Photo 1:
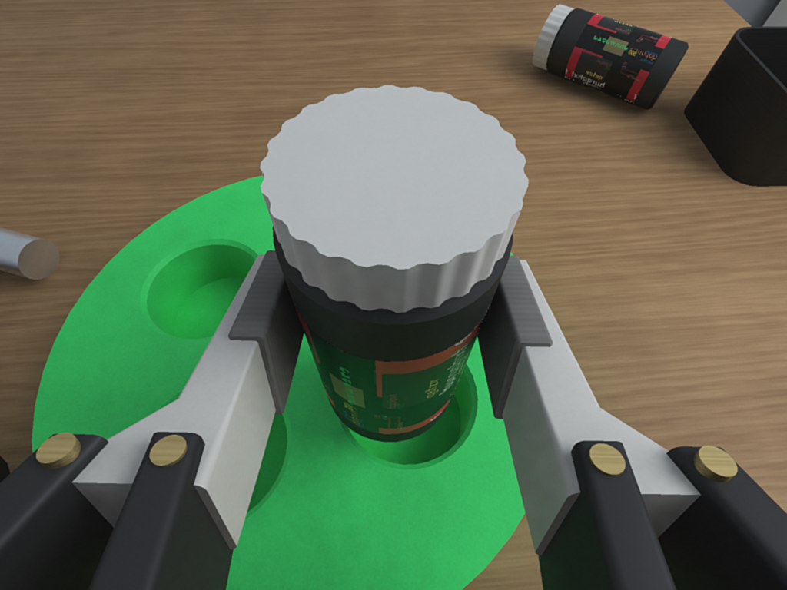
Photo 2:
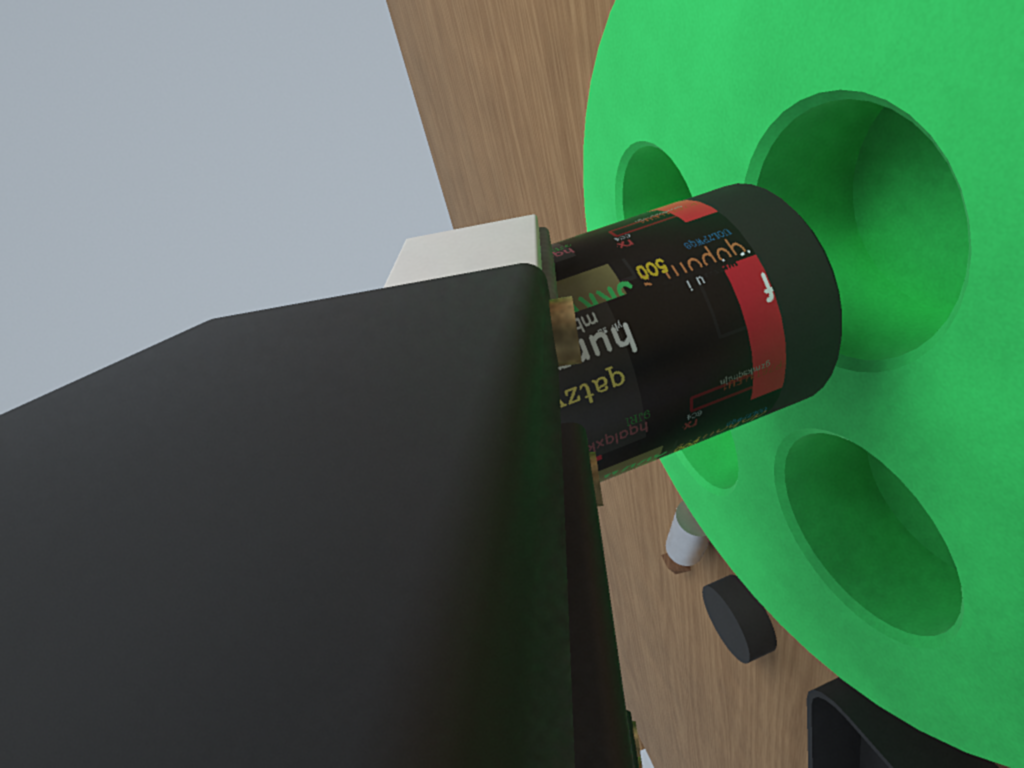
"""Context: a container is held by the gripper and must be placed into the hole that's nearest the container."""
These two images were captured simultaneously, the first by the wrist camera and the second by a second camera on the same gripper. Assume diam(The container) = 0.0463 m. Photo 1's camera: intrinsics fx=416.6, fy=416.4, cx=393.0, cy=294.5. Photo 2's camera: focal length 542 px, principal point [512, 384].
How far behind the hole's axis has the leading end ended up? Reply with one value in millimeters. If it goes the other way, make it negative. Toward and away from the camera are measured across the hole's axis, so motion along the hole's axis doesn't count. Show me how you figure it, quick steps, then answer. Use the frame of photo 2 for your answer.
Photo 2: leading end at [760, 294], hole at [830, 242]
Photo 1: leading end at [389, 378], hole at [406, 394]
Let g be the gap along the axis, d the offset away from photo 2's camera, and s the offset downward in photo 2
s ≈ 5.1 mm
In photo 2 it looks 14.4 mm out along the axis: 0.77 g + 0.64 d - 0.02 s = 14.4
In photo 1 it looks -6.9 mm across the axis (right is positive): -0.7 d - 0.72 s = -6.9
Solving: g = 15.0 mm, d = 4.6 mm
Final answer: 4.6
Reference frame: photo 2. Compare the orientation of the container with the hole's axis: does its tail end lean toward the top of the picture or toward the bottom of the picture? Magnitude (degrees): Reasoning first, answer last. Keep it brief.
Leading end at [760, 294]
30 mm back along its center line: [630, 342]
If it were straight, that would be at [630, 342]
The difference has a component of 0.0 px toward the top of the picture
At about 4.99 px/mm, that's 0.0 / 4.99 = 0.0 mm
Its tail end leans asin(0.0 / 30) = 0° that way
Final answer: 0°
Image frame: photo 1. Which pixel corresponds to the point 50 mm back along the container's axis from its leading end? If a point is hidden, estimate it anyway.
[391, 309]
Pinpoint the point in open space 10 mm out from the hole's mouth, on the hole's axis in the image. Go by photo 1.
[408, 385]
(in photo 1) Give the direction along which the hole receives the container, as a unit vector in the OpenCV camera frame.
[-0.02, 0.53, 0.85]
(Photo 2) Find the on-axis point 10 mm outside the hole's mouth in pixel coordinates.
[787, 258]
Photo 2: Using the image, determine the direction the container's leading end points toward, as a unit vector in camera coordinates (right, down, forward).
[0.93, -0.34, 0.13]
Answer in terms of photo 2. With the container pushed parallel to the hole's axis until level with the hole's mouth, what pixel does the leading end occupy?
[822, 271]
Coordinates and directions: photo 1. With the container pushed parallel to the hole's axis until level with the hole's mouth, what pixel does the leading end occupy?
[389, 391]
